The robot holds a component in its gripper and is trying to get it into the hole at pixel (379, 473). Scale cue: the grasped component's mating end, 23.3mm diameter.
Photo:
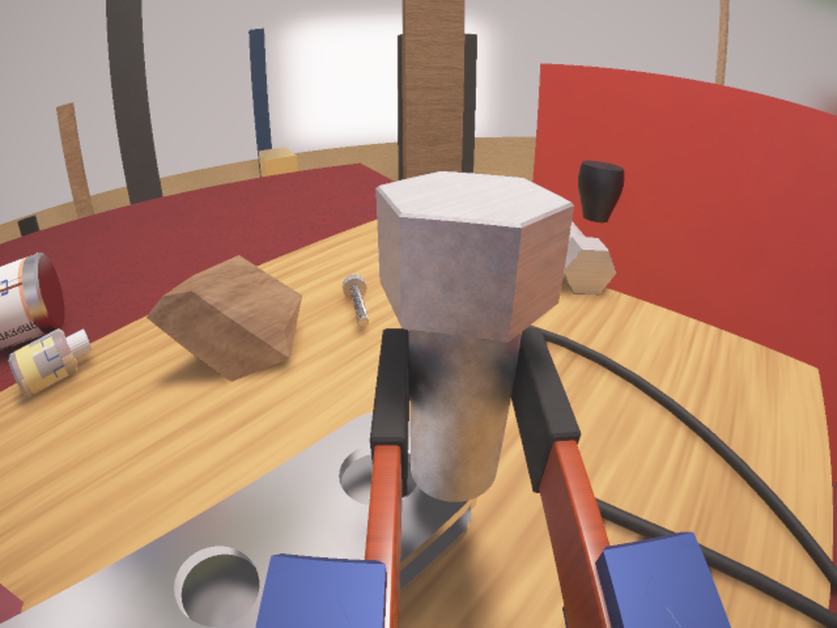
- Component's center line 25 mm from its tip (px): [459, 399]
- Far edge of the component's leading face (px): [451, 435]
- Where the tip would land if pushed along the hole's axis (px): [452, 487]

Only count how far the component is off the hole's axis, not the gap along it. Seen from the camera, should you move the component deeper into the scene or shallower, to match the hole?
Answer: Deeper

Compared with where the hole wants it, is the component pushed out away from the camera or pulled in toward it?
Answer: Pulled in
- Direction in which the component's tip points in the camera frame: [0.00, 0.86, 0.52]
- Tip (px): [454, 466]
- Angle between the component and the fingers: 90 deg
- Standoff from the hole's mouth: 9.4 mm
